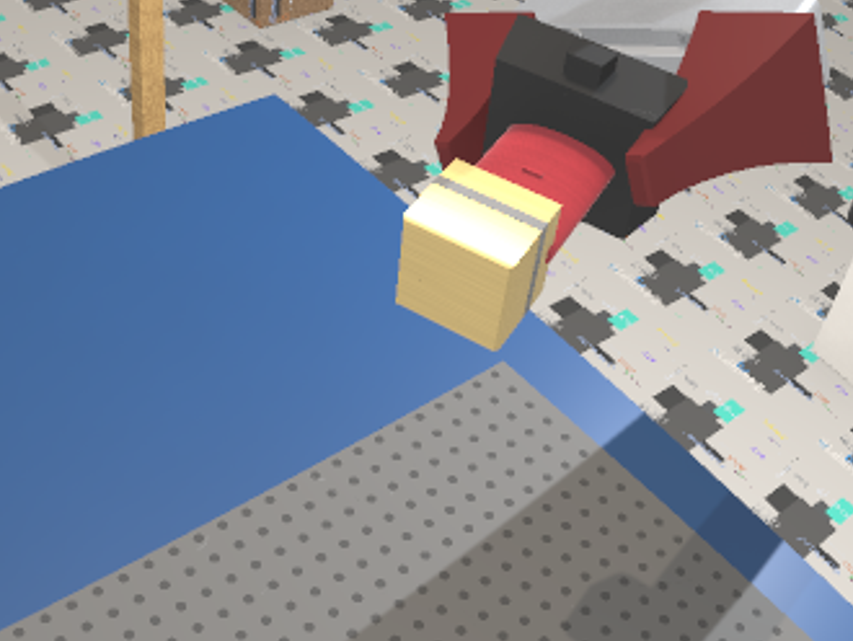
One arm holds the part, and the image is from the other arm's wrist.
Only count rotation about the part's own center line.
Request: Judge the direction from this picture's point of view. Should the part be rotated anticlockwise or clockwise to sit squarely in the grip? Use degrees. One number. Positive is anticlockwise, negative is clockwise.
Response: 24
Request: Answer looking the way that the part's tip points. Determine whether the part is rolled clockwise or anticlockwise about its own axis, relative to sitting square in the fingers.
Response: Anticlockwise
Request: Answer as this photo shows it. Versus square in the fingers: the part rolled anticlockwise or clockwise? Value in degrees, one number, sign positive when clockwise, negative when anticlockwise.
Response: 24
